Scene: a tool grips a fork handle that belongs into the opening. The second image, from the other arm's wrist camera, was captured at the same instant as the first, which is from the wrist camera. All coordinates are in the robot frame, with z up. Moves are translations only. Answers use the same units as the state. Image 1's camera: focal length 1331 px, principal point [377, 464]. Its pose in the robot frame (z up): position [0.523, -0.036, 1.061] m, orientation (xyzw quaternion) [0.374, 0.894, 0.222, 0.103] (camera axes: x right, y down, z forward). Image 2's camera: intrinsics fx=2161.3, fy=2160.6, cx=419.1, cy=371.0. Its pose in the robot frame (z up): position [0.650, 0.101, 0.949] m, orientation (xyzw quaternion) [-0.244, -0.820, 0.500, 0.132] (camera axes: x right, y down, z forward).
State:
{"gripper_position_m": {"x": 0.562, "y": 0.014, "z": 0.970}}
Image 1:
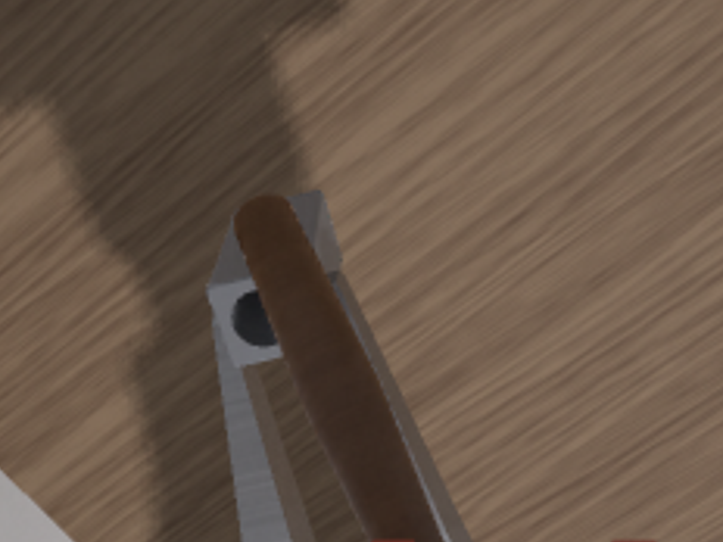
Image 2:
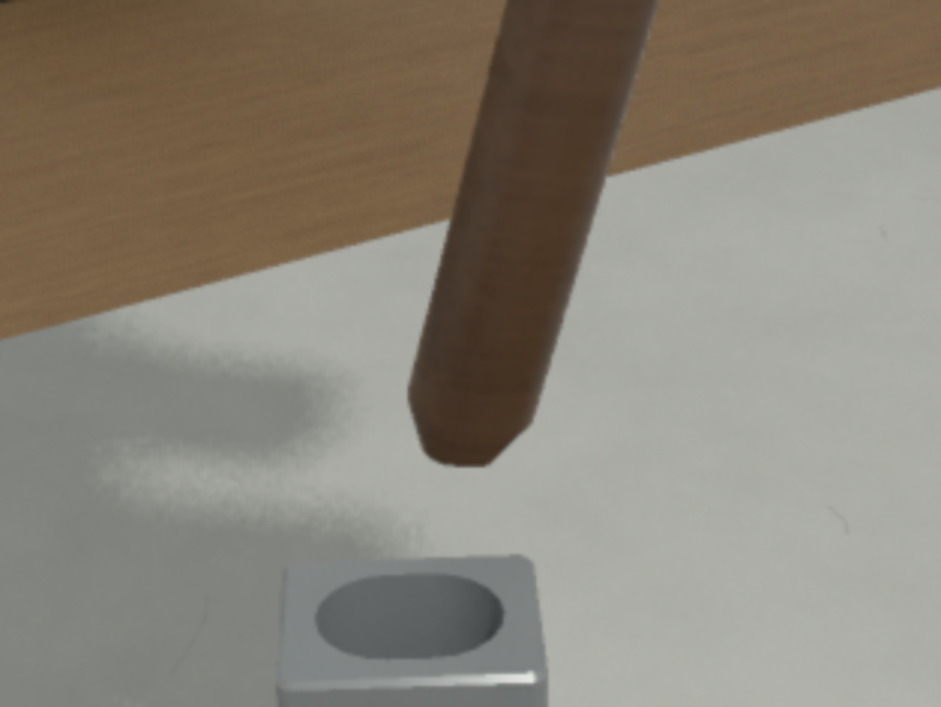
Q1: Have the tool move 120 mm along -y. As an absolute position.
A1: {"x": 0.562, "y": -0.106, "z": 0.970}
